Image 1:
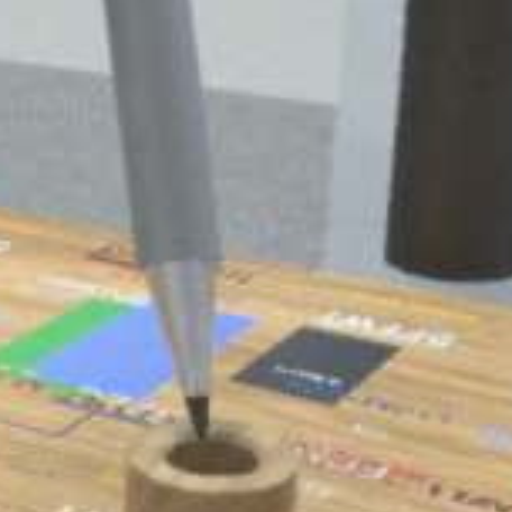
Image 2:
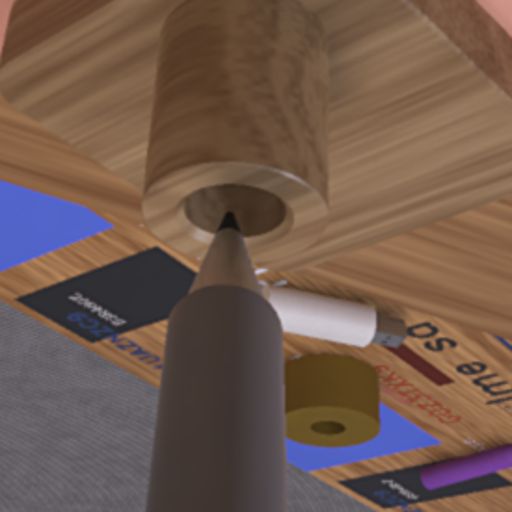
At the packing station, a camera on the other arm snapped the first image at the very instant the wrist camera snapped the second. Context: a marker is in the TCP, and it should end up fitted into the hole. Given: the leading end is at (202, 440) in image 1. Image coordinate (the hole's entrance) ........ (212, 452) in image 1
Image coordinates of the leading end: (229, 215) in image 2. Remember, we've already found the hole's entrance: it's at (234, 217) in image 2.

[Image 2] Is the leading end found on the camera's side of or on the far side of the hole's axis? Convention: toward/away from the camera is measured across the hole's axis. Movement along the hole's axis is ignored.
Camera's side

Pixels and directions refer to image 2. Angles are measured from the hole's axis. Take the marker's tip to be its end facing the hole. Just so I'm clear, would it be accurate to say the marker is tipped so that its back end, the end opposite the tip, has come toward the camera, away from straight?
Yes

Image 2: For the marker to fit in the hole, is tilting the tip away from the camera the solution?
No

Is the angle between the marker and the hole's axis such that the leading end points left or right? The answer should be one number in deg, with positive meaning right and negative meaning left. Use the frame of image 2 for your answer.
0

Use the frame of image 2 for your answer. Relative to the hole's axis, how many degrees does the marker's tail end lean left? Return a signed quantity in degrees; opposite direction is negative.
0
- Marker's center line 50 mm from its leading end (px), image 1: (169, 179)
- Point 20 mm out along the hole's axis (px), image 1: (218, 353)
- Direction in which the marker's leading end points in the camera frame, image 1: [0.12, 0.99, -0.07]
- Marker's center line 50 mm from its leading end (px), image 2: (221, 408)
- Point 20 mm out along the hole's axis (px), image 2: (228, 321)
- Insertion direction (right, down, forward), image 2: [0.08, -0.80, 0.60]
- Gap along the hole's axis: 1 mm
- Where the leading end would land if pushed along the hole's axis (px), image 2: (230, 208)
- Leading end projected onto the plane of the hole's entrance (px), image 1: (202, 447)

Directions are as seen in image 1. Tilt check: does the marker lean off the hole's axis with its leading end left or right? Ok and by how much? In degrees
Right, 11°

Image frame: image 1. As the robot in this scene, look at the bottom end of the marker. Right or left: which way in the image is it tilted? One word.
right
